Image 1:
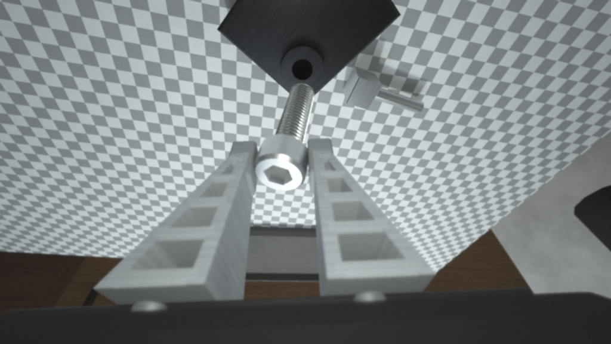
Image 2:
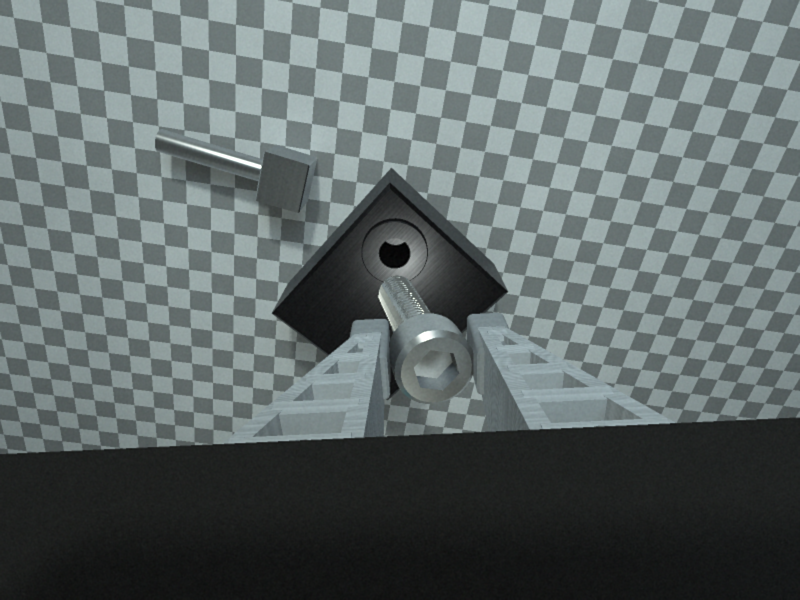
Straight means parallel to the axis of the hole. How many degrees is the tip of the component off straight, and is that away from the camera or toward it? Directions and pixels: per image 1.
4°, toward the camera
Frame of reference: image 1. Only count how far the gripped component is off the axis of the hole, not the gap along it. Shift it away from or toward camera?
Away
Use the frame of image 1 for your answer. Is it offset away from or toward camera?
Toward
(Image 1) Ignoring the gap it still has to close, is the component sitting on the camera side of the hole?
Yes
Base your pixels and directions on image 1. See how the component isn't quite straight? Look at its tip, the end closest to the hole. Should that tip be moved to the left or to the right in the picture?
Left
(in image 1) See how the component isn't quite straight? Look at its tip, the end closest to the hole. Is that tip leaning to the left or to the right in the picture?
Right
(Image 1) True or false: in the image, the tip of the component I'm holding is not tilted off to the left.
True
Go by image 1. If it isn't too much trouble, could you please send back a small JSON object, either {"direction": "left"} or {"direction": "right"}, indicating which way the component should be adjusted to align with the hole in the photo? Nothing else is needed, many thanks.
{"direction": "right"}
